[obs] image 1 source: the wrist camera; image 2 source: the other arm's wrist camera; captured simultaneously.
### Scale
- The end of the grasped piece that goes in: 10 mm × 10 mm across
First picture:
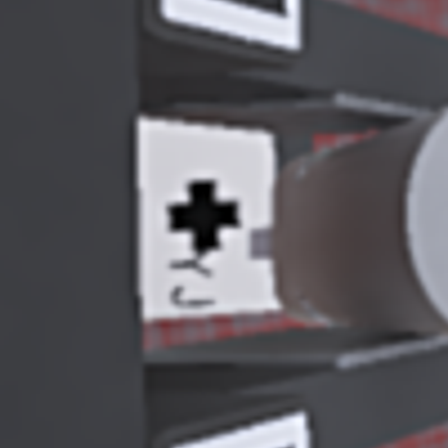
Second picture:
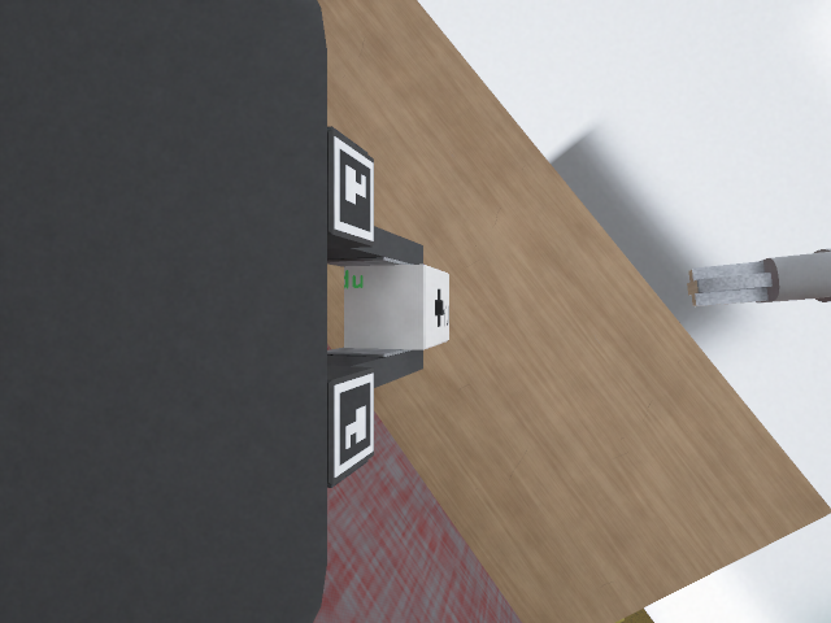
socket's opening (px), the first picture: (203, 215)
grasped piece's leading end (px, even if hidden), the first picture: (290, 244)
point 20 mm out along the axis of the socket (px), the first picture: (212, 214)
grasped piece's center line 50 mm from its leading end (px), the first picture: (411, 228)
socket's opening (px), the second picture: (439, 307)
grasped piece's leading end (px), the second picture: (692, 287)
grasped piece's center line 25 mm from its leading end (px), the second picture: (806, 277)
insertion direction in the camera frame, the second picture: [-0.96, 0.00, 0.28]
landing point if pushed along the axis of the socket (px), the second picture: (442, 290)
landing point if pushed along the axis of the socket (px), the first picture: (240, 242)

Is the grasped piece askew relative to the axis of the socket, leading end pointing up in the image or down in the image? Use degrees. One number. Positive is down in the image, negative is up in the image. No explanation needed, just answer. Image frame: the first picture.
2

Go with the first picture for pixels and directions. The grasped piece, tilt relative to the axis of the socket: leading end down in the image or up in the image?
down

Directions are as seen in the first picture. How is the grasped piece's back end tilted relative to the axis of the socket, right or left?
right

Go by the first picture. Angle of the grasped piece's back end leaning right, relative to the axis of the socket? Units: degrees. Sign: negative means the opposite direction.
5

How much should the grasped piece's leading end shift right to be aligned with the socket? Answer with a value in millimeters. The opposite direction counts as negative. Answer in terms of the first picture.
-5.6

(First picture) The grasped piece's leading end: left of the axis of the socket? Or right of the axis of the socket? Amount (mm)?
right, 5.6 mm

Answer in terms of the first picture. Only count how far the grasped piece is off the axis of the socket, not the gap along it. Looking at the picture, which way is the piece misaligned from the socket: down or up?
Down

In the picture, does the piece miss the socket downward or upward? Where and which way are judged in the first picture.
It misses downward in the picture.

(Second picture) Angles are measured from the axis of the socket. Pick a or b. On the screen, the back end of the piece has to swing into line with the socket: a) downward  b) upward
a

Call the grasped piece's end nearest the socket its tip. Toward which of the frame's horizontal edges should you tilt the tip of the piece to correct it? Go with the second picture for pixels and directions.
Toward the top edge
